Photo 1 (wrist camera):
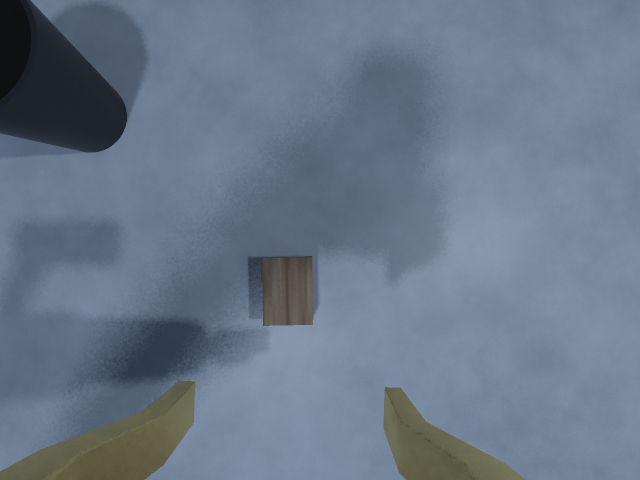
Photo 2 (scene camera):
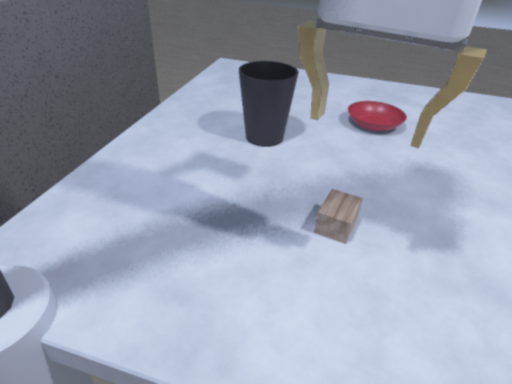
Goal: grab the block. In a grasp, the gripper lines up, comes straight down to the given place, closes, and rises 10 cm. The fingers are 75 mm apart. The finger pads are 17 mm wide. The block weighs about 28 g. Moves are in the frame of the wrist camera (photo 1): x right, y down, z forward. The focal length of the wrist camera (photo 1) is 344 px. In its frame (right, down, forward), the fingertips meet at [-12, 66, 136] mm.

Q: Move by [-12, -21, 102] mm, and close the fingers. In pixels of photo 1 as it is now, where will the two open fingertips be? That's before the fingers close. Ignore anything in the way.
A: [231, 302] and [339, 305]

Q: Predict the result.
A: The fingers miss it, and close on air.

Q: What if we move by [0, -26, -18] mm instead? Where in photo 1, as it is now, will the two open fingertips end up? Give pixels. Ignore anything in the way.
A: [175, 352] and [393, 359]

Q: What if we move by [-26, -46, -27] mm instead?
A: [81, 297] and [318, 304]
